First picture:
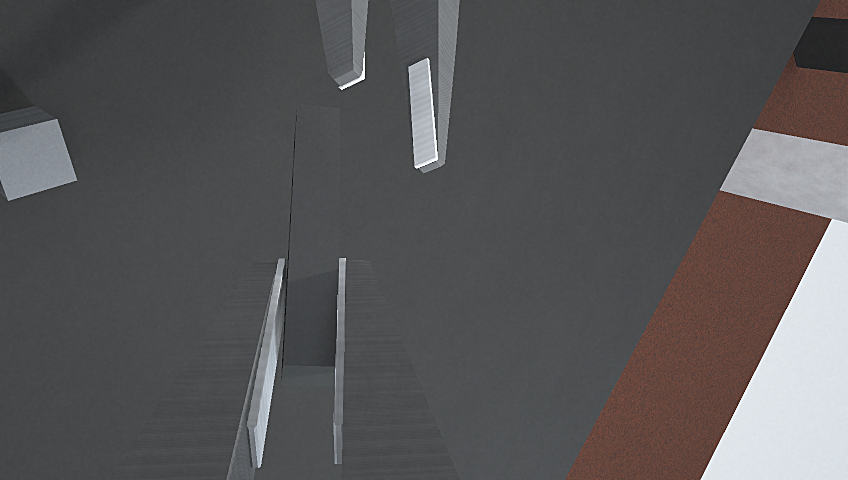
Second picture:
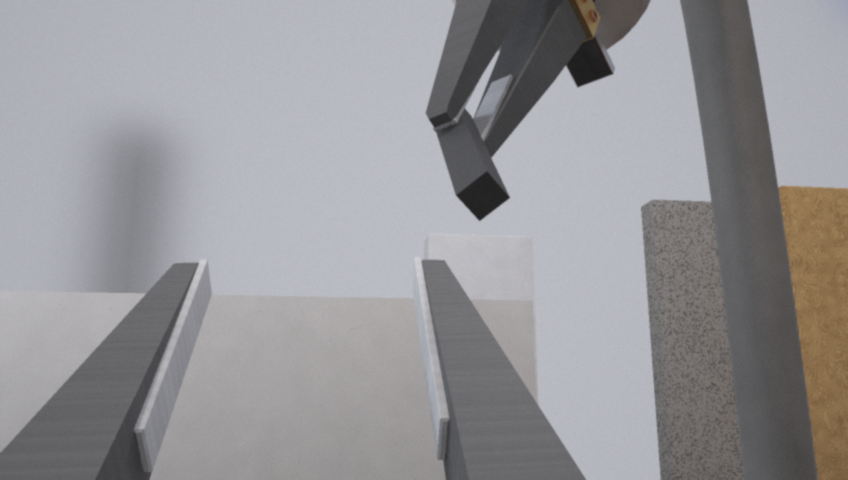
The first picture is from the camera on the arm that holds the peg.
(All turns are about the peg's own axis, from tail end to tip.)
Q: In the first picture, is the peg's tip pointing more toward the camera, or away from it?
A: away
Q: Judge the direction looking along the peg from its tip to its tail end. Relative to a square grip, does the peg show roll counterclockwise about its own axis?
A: yes
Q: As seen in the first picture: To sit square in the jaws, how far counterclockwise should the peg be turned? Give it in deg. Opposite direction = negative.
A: +8
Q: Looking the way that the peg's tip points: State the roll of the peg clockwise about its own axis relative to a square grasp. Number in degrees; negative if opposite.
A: +8
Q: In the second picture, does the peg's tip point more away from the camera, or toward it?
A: toward
